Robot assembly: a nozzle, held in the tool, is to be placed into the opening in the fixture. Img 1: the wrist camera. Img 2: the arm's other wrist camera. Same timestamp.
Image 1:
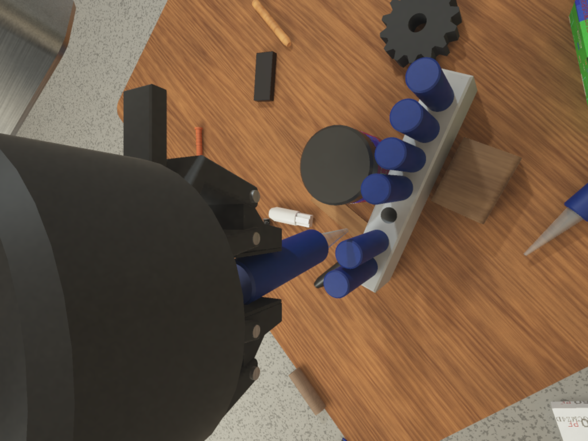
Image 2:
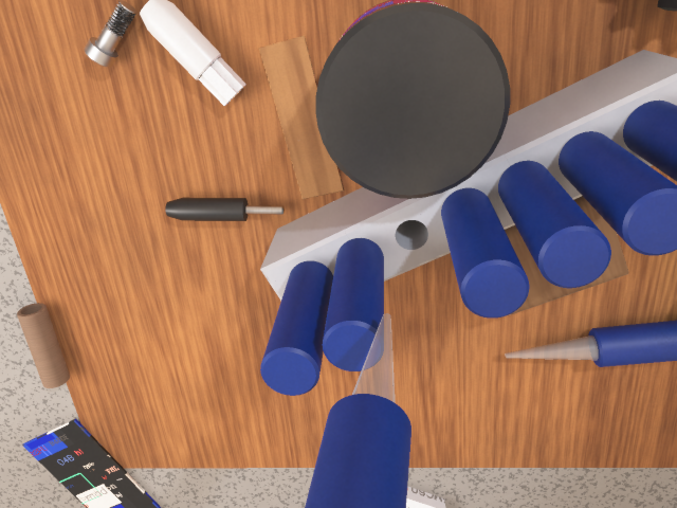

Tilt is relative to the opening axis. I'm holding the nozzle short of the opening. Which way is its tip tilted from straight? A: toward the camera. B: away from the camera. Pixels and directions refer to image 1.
A
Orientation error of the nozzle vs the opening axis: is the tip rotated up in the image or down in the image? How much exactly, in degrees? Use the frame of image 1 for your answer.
Up, 4.4 deg
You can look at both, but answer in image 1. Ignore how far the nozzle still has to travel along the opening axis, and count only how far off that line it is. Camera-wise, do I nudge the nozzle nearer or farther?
nearer
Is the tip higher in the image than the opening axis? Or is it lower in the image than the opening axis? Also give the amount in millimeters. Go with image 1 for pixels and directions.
Lower, 2.0 mm
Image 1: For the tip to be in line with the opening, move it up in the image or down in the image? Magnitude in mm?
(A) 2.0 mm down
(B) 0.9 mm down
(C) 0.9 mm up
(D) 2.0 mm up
D
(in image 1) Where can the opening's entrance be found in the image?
(388, 215)
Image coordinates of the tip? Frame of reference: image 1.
(346, 230)
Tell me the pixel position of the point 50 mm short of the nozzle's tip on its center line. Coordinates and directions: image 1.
(305, 250)
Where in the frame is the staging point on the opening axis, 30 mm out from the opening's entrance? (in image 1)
(376, 218)
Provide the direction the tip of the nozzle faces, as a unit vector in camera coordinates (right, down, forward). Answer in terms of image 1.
[0.55, -0.18, 0.82]
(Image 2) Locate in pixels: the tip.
(386, 316)
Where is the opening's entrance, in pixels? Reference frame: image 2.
(411, 235)
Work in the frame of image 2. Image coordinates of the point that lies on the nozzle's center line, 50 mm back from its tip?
(364, 451)
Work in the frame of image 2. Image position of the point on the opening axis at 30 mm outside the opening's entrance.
(415, 270)
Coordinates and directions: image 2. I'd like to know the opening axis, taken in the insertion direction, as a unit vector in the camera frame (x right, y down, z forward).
[0.09, -0.43, 0.90]
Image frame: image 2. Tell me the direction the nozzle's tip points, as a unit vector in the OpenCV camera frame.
[0.18, -0.47, 0.86]
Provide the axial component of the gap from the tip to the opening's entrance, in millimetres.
62.6 mm
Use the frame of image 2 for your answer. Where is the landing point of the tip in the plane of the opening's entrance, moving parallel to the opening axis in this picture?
(385, 230)
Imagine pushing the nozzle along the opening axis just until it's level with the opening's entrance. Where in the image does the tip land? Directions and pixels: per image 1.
(377, 221)
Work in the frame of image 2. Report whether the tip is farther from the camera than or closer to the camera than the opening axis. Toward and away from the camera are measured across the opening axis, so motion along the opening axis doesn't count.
Closer
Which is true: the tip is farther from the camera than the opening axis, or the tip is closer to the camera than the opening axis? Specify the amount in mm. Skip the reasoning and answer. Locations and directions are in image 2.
Closer, 2.8 mm
